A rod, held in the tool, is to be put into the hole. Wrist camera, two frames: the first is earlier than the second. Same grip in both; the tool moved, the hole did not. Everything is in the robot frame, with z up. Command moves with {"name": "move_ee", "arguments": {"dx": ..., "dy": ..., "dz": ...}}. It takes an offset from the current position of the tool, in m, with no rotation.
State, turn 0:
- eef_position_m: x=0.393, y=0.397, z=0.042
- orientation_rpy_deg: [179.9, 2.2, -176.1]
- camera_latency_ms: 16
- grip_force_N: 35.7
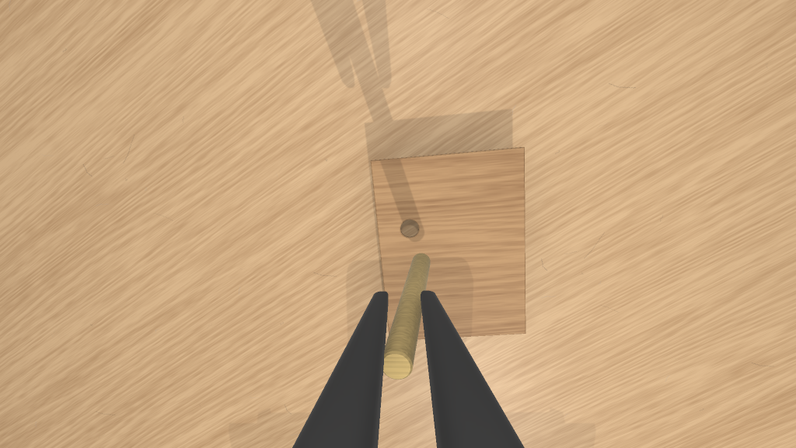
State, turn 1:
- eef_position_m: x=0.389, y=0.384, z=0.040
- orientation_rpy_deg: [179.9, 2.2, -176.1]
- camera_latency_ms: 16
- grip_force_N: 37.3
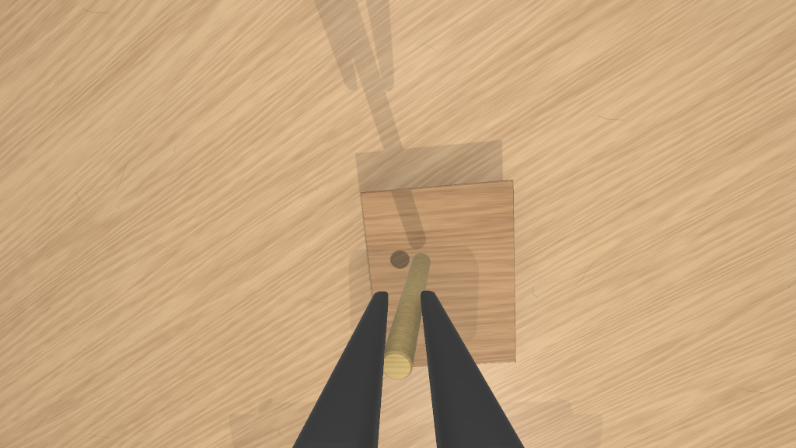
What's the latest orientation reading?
[179.9, 2.2, -176.1]
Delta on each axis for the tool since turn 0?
x=-0.004, y=-0.013, z=-0.002
